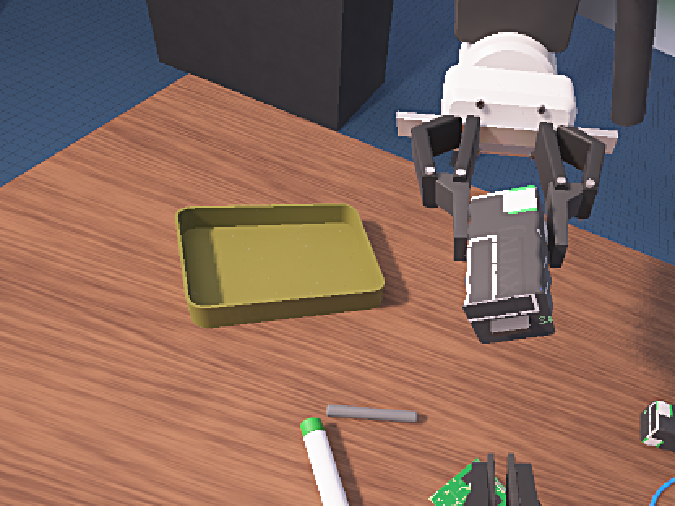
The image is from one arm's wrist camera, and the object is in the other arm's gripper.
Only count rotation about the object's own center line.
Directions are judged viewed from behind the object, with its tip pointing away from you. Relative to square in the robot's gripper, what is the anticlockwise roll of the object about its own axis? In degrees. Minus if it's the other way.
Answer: -19
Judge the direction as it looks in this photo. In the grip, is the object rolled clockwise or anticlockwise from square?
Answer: Anticlockwise
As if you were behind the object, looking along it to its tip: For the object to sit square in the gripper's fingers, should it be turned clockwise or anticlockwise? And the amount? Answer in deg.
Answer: 19° anticlockwise
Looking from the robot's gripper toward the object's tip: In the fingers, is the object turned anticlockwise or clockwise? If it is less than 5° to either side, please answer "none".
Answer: Clockwise
